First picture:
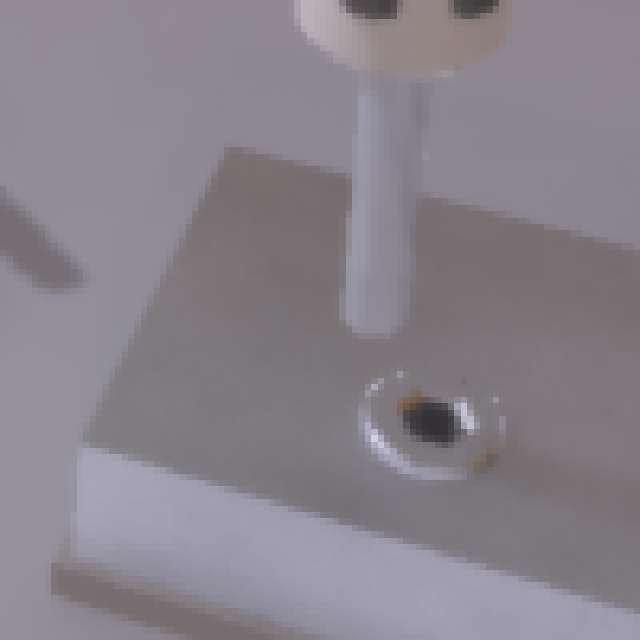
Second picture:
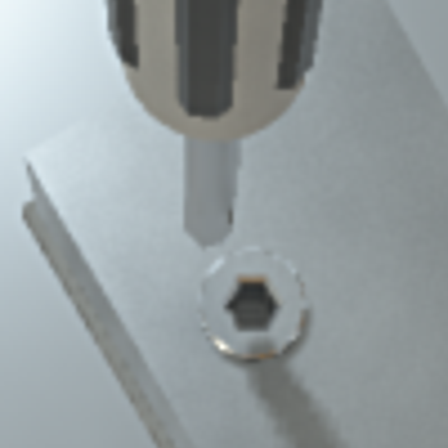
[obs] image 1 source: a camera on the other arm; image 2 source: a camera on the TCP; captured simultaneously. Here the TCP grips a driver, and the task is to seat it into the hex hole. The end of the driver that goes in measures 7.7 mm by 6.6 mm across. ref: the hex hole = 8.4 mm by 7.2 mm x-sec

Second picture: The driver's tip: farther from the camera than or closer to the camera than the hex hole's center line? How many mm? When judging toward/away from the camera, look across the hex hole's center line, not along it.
farther, 5 mm
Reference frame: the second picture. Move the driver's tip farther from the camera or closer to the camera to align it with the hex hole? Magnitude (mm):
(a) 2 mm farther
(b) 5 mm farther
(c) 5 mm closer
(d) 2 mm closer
c
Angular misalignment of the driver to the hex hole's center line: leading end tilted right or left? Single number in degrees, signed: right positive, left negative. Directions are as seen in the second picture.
1.0
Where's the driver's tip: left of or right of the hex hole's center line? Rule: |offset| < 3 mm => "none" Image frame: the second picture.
left
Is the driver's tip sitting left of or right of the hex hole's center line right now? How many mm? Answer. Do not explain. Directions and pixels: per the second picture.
left, 8 mm
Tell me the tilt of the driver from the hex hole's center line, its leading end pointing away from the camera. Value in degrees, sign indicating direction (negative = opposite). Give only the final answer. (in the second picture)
-3.4
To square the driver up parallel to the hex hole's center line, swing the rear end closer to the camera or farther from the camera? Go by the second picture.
closer
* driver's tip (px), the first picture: [374, 321]
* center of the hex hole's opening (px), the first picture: [434, 416]
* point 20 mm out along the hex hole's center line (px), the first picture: [457, 298]
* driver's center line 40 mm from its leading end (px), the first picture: [399, 47]
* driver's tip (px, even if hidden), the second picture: [209, 225]
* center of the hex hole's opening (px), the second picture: [253, 303]
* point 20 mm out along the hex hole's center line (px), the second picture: [261, 254]
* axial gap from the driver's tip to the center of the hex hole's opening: 16 mm
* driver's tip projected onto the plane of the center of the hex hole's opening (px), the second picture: [206, 267]
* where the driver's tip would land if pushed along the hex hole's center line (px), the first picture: [358, 416]
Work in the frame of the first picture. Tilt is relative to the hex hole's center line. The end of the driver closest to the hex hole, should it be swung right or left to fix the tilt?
It should be swung left.
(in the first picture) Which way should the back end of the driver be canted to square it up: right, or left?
It should be canted right.
